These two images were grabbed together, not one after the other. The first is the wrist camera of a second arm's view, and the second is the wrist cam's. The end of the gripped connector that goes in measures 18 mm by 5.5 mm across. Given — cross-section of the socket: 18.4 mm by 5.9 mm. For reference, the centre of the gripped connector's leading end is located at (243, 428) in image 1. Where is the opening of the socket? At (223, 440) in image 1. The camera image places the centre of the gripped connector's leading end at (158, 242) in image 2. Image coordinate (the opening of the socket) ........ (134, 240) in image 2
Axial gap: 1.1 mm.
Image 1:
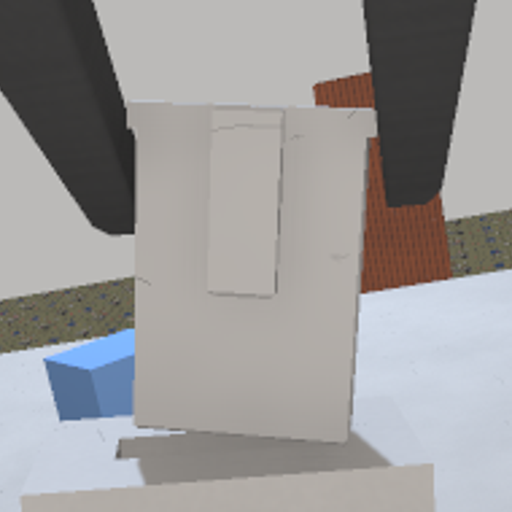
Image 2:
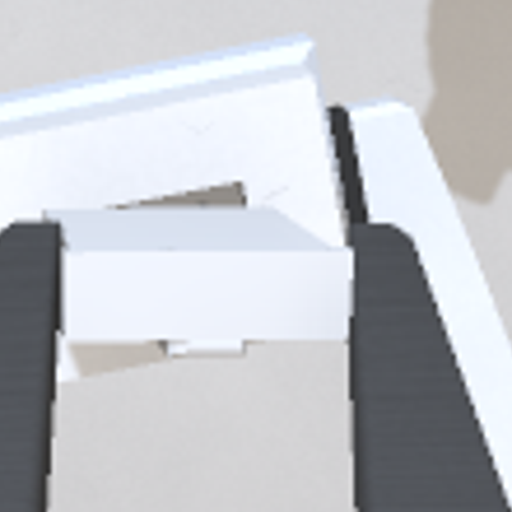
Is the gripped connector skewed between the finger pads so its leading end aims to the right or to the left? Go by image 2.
Left
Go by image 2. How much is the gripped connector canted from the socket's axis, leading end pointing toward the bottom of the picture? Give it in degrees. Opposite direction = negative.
1
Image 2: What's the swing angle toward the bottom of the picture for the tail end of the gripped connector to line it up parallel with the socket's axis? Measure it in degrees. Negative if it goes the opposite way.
1
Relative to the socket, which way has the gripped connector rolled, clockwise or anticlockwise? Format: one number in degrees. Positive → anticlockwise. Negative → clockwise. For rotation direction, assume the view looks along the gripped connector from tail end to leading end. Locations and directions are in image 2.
-12
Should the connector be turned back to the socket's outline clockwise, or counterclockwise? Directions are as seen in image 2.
counterclockwise
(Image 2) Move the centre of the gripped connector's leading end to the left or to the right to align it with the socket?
Left
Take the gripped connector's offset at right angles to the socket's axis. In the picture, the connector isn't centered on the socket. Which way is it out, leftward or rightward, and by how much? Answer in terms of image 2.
Rightward, 1.9 mm
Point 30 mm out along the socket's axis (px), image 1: (195, 78)
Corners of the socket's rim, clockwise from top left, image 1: (119, 438), (326, 422), (334, 442), (114, 459)
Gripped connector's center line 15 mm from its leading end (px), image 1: (250, 253)
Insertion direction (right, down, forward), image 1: [0.08, 0.96, 0.27]
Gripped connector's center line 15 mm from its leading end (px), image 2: (185, 270)
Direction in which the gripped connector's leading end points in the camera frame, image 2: [-0.12, -0.17, 0.98]
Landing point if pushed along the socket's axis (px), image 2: (157, 240)
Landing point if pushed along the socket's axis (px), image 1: (244, 440)
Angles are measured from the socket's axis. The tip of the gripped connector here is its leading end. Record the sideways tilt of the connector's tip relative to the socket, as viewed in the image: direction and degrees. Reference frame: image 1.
Left, 6°
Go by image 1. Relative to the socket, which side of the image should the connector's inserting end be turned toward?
Right
